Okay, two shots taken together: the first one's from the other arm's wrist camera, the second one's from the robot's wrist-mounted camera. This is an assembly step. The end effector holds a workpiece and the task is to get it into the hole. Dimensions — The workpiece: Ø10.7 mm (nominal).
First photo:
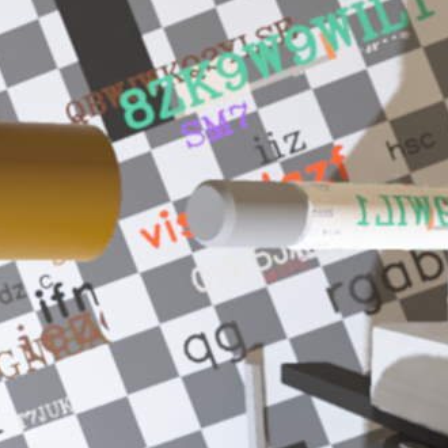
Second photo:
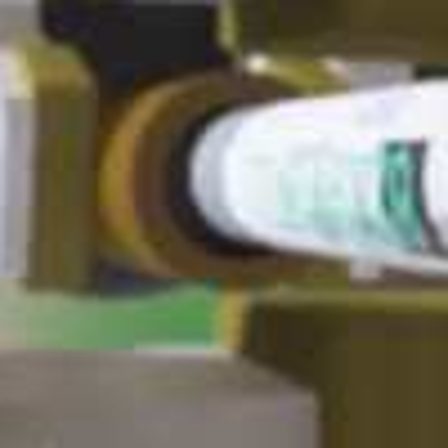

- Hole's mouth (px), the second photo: (242, 181)
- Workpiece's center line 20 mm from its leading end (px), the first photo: (316, 215)
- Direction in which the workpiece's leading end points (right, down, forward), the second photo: [-0.38, 0.02, 0.92]
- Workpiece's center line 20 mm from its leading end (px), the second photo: (314, 175)
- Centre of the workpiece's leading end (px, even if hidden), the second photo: (256, 174)
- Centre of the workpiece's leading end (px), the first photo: (204, 213)
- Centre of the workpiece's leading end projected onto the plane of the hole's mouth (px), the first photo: (87, 211)
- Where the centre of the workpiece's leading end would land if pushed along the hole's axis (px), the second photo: (211, 175)
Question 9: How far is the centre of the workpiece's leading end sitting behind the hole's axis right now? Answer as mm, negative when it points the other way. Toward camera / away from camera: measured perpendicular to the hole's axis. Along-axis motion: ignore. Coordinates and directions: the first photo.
-0.5
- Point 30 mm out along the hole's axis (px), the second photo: (321, 181)
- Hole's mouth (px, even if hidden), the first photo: (86, 192)
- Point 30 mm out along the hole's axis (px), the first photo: (262, 196)
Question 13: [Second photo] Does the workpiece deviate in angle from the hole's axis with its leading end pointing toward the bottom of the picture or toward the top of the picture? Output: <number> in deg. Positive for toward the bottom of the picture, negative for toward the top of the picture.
0
